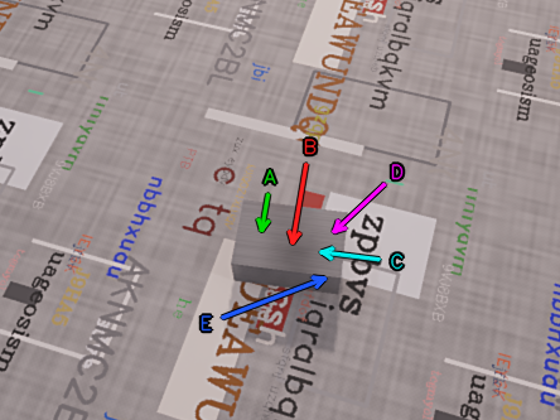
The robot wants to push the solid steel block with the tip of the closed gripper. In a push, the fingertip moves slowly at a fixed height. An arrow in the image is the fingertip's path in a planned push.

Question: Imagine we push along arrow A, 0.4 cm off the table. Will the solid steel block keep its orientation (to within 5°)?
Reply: No
